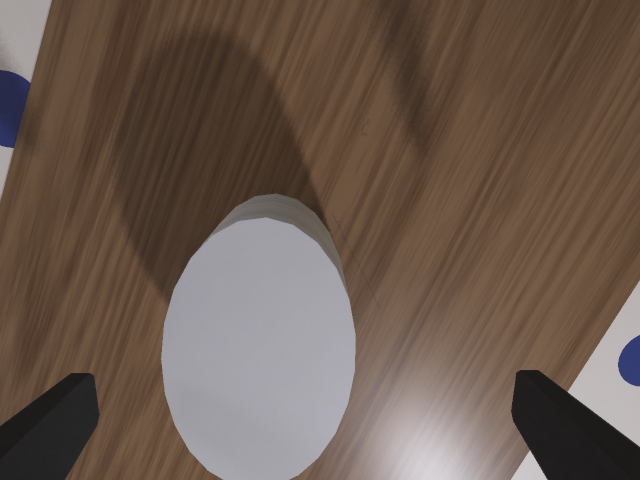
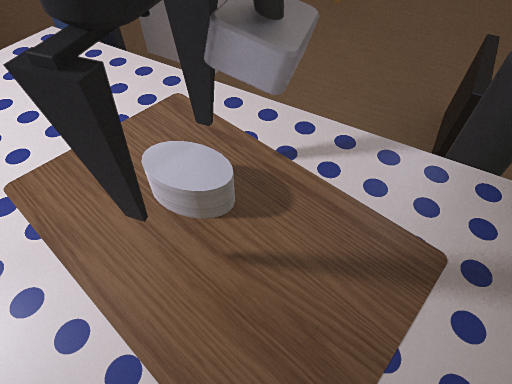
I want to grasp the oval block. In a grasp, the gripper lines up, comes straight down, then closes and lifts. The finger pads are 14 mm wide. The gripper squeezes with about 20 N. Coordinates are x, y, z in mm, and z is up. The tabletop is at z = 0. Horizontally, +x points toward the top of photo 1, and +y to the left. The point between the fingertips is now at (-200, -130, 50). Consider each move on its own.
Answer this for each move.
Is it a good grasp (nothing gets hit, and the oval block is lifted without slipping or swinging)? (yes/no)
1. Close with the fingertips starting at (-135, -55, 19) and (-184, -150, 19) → no
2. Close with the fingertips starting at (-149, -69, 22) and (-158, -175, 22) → no
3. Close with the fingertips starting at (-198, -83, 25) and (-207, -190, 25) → yes
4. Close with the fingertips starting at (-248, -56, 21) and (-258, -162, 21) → no
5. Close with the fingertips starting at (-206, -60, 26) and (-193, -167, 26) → yes
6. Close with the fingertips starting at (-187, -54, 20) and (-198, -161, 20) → yes
